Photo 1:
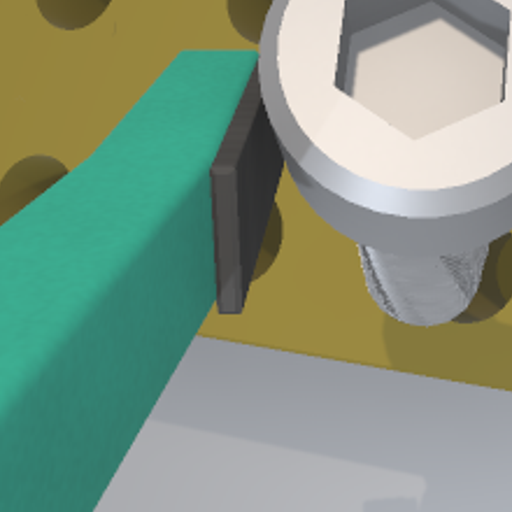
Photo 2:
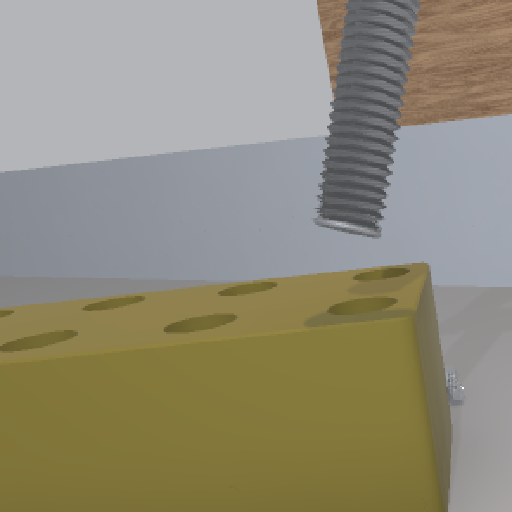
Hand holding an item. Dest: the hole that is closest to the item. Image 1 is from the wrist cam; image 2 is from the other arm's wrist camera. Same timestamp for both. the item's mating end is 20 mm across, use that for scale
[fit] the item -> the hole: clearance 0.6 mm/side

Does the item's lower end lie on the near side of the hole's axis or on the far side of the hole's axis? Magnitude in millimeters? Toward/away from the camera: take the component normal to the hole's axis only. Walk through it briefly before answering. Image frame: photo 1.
Photo 1: leading end at [423, 268], hole at [465, 264]
Photo 2: leading end at [347, 230], hole at [362, 305]
Let g be the gap along the axis, d the offset away from photo 1's camera, and s the offset downward in photo 1
s ≈ 1.3 mm
In photo 1 it looks 7.0 mm out along the axis: 0.3 g + 0.95 d - 0.01 s = 7.0
In photo 2 it looks 21.5 mm out along the axis: 0.98 g + 0.03 d - 0.21 s = 21.5
Solving: g = 22.2 mm, d = 0.4 mm
=> Far side, 0.4 mm

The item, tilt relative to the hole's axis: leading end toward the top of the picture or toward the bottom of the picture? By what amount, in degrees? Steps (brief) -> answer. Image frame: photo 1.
Leading end at [423, 268]
50 mm back along its center line: [423, 191]
If it were straight, that would be at [295, 259]
The difference has a component of 77.9 px toward the top of the picture
At about 7.73 px/mm, that's 77.9 / 7.73 = 10.1 mm
Its rear end leans asin(10.1 / 50) = 12° that way, so its leading end points toward the bottom of the picture
=> Down, 12°

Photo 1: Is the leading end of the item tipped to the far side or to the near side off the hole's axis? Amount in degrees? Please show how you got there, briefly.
Leading end at [423, 268]
50 mm back along its center line: [423, 191]
If it were straight, that would be at [295, 259]
The difference has a component of 110.4 px to the near side
At about 7.06 px/mm, that's 110.4 / 7.06 = 15.6 mm
Its rear end leans asin(15.6 / 50) = 18° that way, so its leading end points to the far side
=> Far side, 18°
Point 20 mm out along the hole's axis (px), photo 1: [430, 261]
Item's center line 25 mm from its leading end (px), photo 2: [361, 141]
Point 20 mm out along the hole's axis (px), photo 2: [350, 238]
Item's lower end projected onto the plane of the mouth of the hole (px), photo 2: [361, 306]
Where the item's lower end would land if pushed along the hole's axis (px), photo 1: [463, 271]

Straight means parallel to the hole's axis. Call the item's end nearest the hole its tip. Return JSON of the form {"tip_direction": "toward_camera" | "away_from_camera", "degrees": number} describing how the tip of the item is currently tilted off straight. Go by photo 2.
{"tip_direction": "toward_camera", "degrees": 10}
